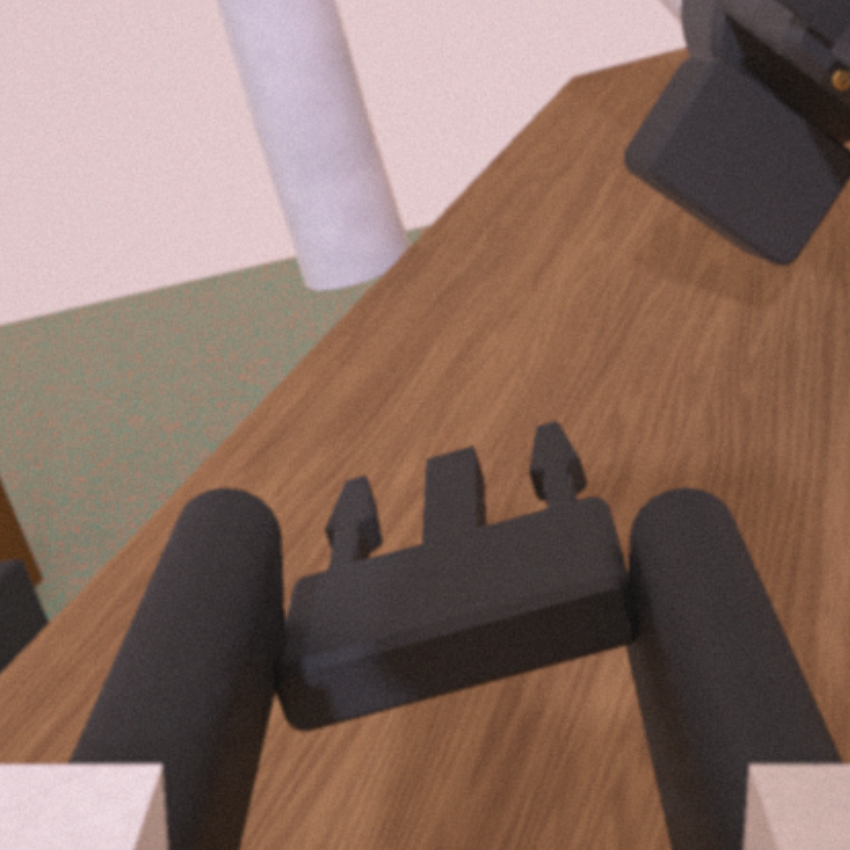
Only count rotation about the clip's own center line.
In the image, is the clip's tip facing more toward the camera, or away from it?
away

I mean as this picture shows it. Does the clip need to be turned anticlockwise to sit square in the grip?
no
